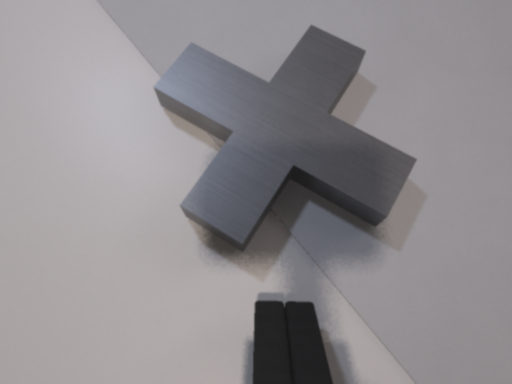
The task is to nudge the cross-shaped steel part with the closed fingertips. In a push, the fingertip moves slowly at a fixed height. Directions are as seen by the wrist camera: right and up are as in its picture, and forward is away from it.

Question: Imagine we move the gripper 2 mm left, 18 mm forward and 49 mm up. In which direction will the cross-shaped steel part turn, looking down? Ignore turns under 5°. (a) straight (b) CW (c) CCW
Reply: b

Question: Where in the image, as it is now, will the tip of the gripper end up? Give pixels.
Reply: (275, 172)

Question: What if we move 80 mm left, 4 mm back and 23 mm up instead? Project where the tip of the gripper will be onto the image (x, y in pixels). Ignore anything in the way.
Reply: (32, 251)

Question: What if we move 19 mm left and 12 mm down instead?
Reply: (224, 356)
